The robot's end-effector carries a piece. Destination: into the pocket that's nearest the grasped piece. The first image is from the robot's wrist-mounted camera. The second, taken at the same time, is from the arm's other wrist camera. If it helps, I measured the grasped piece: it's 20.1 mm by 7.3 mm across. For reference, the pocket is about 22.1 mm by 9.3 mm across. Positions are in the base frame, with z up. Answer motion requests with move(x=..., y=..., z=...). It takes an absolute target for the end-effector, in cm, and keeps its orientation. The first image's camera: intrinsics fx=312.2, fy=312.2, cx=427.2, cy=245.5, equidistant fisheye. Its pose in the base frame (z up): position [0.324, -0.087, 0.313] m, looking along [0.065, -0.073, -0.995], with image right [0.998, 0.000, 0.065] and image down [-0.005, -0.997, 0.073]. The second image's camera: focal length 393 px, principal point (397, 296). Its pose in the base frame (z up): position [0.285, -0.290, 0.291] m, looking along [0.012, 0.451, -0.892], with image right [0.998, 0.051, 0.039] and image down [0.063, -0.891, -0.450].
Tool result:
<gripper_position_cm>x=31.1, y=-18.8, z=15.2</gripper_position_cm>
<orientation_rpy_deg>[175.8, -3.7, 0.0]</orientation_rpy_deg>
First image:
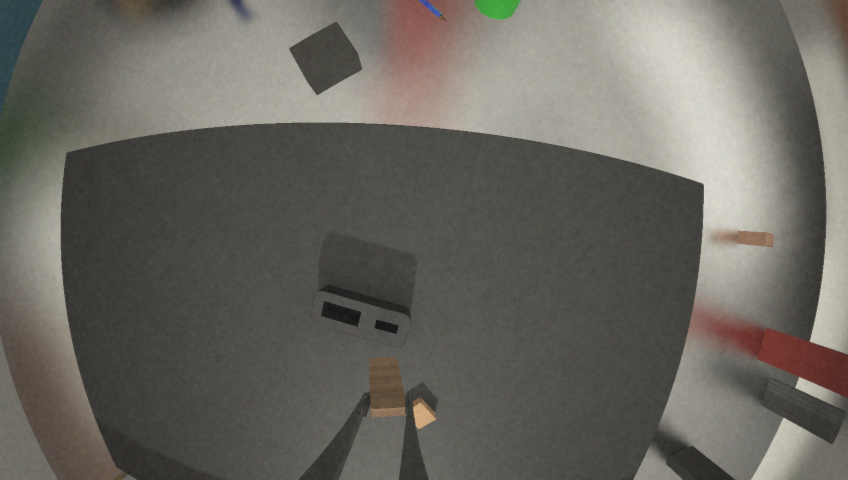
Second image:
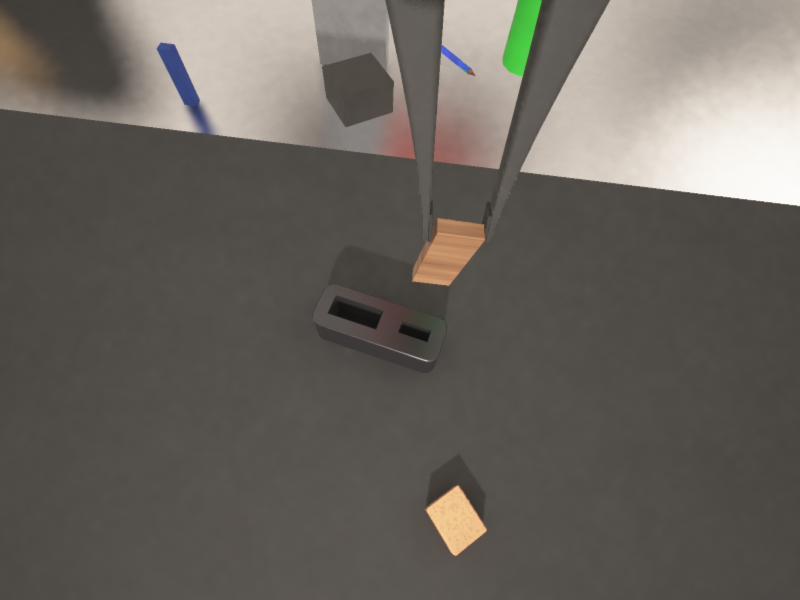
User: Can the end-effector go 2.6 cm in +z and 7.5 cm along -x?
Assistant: move(x=23.6, y=-18.8, z=17.8)
